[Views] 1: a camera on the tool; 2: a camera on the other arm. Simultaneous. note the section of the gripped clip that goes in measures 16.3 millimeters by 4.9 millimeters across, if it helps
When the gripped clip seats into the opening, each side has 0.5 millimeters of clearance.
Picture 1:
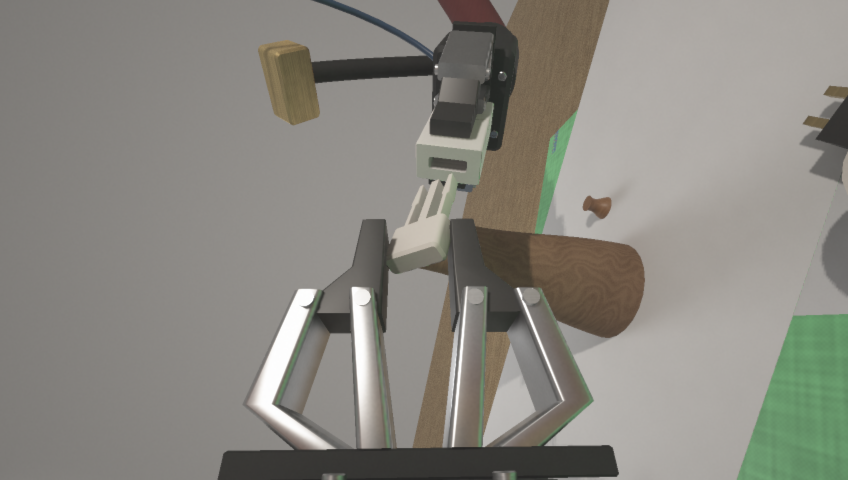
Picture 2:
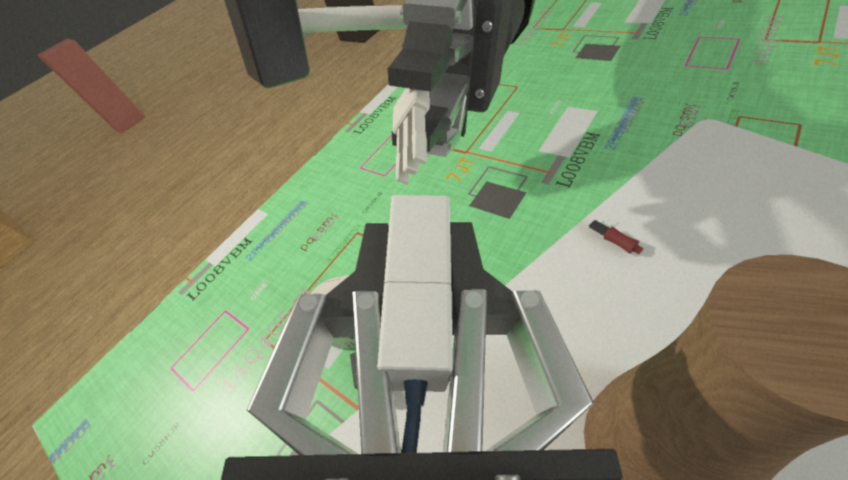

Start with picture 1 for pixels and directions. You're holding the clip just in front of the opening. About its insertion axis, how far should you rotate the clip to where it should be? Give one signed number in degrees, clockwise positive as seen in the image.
+31°

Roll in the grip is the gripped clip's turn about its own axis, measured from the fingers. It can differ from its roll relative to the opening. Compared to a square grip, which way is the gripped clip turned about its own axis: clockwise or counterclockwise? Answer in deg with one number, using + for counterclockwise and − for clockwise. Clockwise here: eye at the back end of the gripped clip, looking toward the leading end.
+30

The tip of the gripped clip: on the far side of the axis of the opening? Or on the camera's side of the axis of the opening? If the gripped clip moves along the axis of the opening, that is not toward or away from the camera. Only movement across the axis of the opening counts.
camera's side

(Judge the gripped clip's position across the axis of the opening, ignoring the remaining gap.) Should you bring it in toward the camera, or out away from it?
Out away from it
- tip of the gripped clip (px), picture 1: [438, 184]
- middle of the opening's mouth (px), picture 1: [447, 164]
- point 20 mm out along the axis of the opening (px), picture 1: [438, 189]
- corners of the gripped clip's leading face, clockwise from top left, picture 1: [419, 186], [452, 173], [458, 183], [425, 196]
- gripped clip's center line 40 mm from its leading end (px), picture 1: [416, 250]
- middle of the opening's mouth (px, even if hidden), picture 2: [420, 221]
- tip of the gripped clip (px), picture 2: [410, 171]
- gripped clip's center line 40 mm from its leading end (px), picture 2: [410, 103]
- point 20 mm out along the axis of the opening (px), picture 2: [422, 176]
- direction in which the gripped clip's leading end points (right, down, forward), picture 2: [0.02, 0.84, -0.54]
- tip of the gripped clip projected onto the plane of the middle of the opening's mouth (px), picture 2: [408, 222]
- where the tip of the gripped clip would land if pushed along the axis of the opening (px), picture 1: [449, 156]

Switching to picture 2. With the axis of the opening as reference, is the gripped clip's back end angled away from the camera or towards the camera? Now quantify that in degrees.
away, 2°

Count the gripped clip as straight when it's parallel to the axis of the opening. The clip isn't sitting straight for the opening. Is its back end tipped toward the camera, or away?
Away
